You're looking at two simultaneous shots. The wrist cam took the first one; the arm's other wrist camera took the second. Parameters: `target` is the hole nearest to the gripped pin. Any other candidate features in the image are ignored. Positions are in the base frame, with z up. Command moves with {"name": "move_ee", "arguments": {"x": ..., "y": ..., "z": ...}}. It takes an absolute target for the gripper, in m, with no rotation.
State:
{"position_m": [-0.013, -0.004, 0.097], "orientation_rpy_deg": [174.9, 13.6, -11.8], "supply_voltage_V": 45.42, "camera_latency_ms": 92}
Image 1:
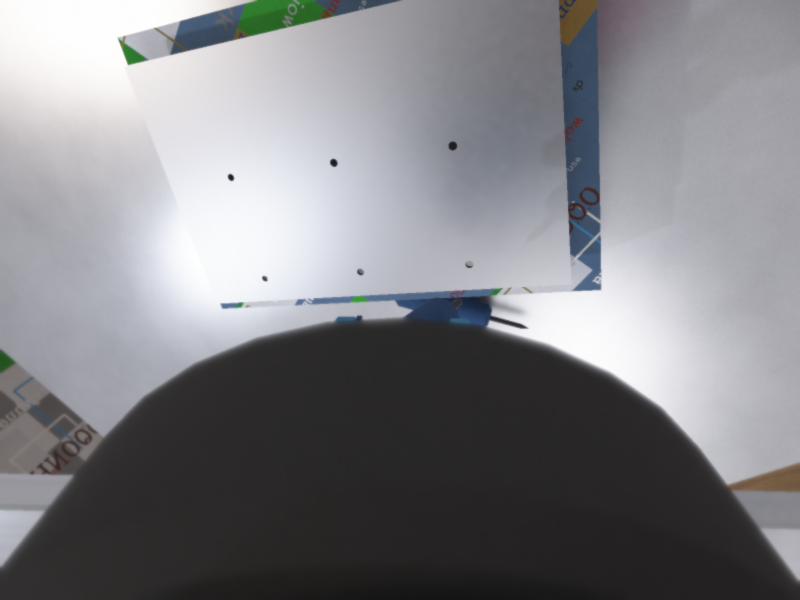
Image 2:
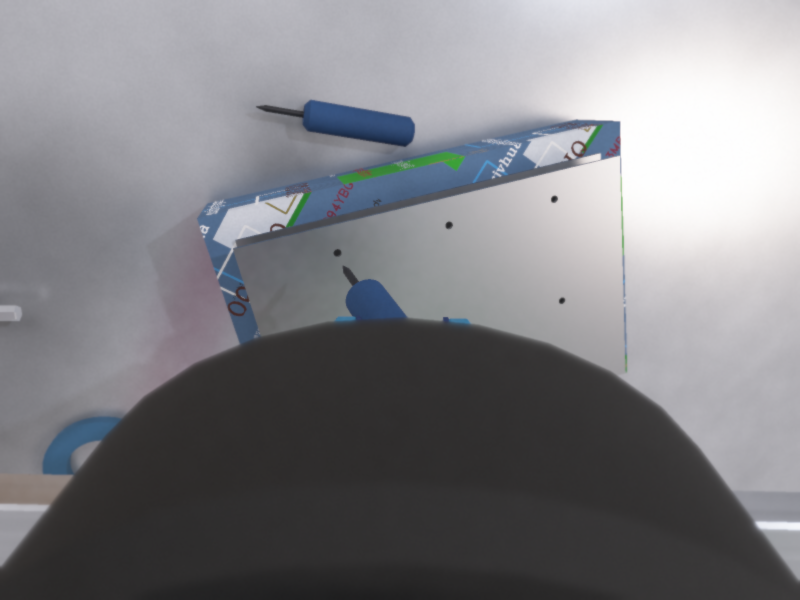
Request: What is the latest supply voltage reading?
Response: 45.42 V
